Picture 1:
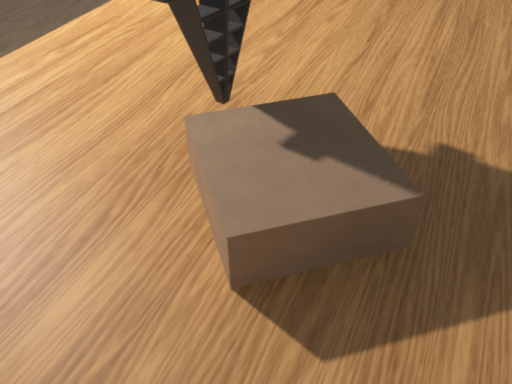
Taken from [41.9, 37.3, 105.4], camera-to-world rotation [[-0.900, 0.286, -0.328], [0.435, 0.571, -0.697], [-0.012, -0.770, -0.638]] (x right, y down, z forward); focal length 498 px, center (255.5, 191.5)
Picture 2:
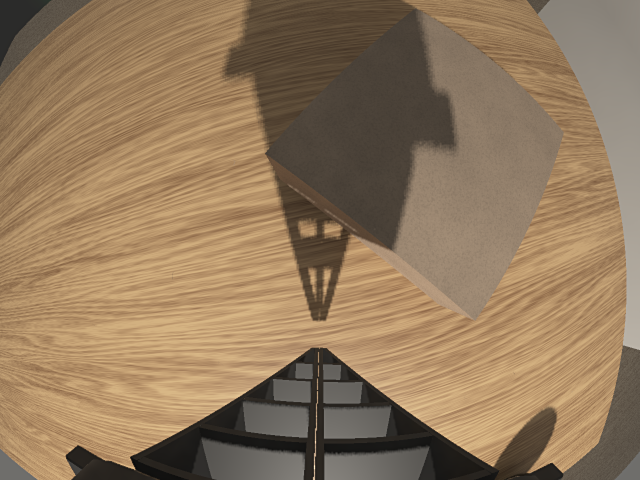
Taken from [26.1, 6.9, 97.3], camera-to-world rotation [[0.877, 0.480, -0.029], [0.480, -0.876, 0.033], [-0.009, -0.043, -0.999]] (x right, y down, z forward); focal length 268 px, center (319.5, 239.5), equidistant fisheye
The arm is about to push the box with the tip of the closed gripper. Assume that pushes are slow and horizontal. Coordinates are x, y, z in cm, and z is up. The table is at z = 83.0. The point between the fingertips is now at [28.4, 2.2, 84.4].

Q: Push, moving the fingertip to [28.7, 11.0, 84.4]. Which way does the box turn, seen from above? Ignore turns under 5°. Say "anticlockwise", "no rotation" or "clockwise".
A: no rotation

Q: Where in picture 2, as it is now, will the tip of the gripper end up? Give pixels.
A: [406, 205]

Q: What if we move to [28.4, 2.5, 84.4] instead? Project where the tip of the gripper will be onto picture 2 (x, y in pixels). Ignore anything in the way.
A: [321, 350]

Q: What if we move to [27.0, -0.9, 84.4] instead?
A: [267, 386]

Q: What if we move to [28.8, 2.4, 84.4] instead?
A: [326, 355]
